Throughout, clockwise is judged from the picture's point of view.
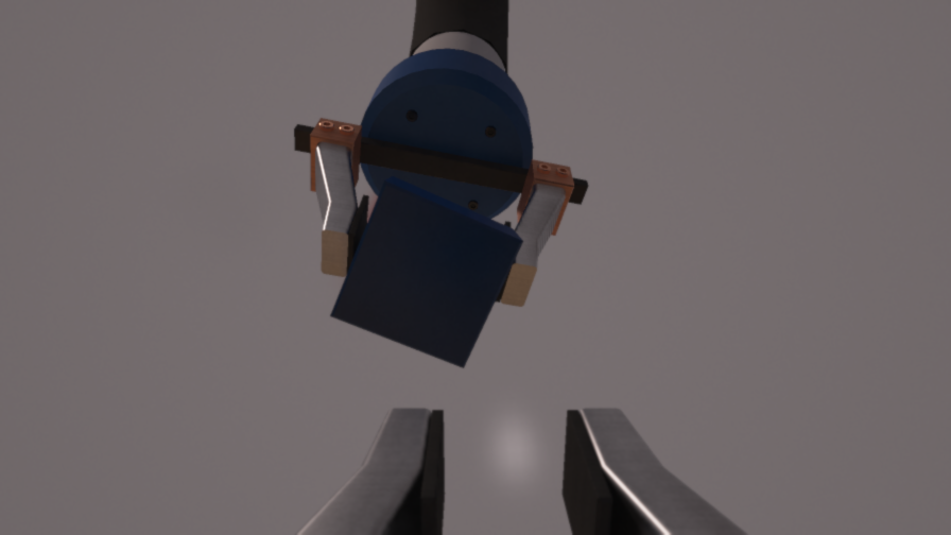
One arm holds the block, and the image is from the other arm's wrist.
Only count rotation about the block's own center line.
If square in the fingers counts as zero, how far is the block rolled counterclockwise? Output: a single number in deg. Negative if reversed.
-13

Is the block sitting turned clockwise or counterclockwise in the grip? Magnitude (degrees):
13 deg clockwise
